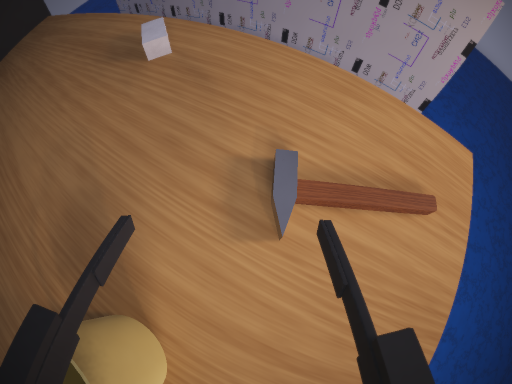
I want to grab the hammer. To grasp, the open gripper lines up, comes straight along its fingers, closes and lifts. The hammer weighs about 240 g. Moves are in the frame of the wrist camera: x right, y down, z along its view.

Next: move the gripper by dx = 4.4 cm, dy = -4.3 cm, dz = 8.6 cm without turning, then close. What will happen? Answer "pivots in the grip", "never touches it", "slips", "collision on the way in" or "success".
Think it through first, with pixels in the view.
Open fingertips: [231, 160] and [339, 163]
Their height above the table: 2.7 cm
Way in: clear.
Between the pads: nothing. They close 0.4 cm to the side of it.
Answer: never touches it
